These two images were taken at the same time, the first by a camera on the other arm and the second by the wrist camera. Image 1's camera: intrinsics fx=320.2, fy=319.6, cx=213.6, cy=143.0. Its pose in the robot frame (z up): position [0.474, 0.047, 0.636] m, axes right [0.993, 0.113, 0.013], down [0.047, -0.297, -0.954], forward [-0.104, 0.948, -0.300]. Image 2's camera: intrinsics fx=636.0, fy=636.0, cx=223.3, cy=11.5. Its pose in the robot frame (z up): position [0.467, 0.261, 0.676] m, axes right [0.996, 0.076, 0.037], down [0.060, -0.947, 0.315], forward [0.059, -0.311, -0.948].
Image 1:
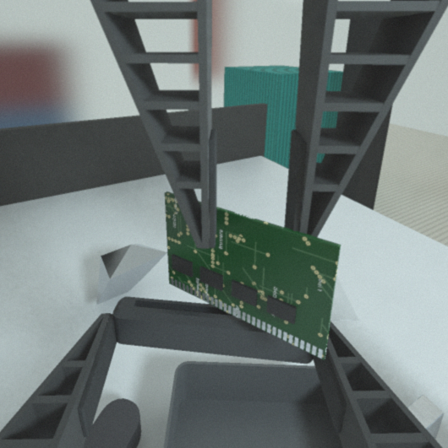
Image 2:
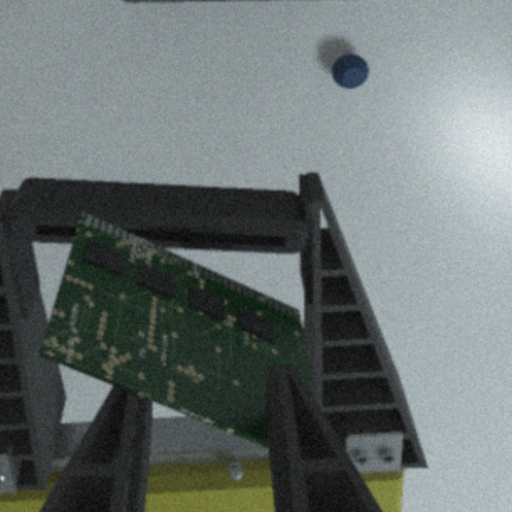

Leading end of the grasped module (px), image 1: (236, 315)
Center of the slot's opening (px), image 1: (215, 310)
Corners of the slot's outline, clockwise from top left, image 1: (136, 300), (299, 315), (300, 321), (133, 306)
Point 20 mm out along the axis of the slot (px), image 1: (215, 269)
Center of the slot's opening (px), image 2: (161, 235)
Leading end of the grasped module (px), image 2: (193, 263)
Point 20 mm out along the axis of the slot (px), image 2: (156, 290)
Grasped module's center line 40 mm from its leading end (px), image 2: (189, 398)
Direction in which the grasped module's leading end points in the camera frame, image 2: [-0.03, -0.32, 0.95]
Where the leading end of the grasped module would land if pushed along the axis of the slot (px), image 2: (193, 253)
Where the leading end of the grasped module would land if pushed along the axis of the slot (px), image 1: (236, 323)
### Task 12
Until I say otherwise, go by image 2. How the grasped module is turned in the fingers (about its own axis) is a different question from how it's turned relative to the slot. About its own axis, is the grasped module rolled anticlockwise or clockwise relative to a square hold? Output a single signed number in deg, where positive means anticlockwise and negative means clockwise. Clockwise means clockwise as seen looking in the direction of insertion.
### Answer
-30
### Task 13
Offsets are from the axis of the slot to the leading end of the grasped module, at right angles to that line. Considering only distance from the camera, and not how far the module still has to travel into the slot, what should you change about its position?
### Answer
Move it closer to the camera
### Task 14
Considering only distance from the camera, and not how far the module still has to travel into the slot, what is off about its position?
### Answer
It is too far from the camera
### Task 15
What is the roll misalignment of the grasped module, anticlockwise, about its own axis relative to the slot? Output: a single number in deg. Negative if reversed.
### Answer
-26
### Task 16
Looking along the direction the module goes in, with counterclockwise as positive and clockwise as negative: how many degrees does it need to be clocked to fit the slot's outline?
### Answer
26°
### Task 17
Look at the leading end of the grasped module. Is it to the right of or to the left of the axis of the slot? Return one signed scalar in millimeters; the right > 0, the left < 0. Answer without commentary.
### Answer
8.9
